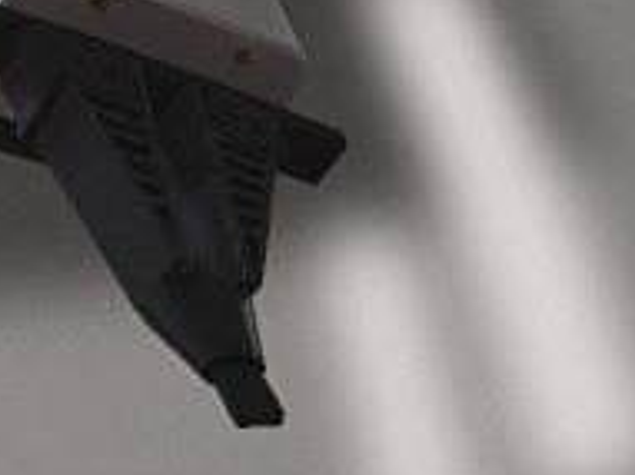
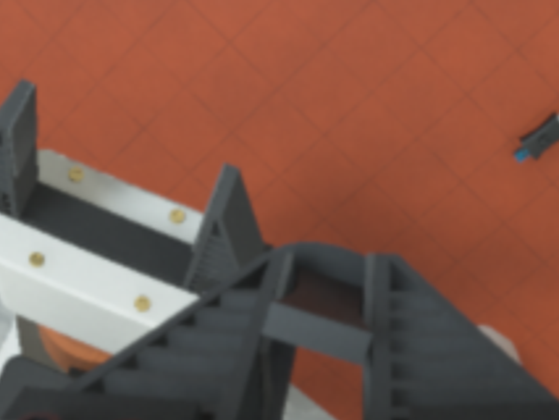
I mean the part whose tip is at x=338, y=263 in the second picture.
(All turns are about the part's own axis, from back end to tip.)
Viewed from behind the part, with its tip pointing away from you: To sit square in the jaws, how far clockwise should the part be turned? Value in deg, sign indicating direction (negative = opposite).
-17.7
